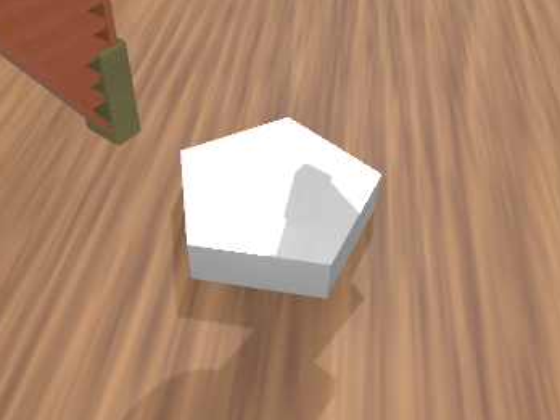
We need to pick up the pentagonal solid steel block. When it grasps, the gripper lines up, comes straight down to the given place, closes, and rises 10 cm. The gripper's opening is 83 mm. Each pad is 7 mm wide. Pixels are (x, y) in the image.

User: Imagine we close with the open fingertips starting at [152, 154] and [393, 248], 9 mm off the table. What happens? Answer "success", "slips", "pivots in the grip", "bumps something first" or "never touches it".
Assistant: success
